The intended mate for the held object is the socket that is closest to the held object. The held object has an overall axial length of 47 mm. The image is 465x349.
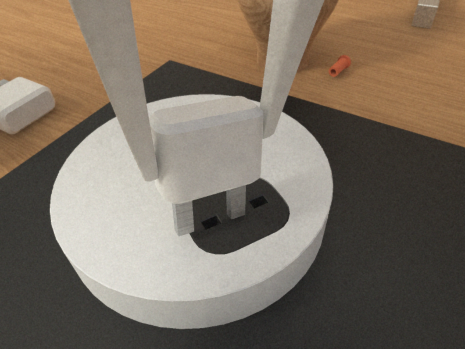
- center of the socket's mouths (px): (235, 211)
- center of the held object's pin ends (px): (210, 223)
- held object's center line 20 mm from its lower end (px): (209, 179)
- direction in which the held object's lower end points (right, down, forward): [0.00, 0.85, 0.52]
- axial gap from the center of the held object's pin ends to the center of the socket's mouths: 2.4 mm
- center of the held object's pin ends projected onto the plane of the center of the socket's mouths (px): (211, 227)
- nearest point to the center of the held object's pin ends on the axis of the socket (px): (235, 207)
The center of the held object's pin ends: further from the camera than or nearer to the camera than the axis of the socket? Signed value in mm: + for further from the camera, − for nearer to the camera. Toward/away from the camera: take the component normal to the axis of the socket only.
-6.9
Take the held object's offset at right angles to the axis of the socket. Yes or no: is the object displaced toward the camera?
Yes
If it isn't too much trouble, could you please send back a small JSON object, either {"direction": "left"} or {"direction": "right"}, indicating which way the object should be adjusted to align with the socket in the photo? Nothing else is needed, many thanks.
{"direction": "right"}
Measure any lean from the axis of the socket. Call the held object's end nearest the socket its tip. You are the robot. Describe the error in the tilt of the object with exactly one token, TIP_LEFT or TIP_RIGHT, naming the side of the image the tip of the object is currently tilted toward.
TIP_LEFT
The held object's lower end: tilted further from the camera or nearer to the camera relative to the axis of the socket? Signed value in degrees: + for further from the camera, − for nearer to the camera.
-13.9
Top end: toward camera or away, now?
away
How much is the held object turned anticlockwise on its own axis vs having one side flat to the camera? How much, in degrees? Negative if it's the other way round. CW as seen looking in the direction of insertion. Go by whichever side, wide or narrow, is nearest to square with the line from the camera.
23.3
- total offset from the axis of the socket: 12.2 mm
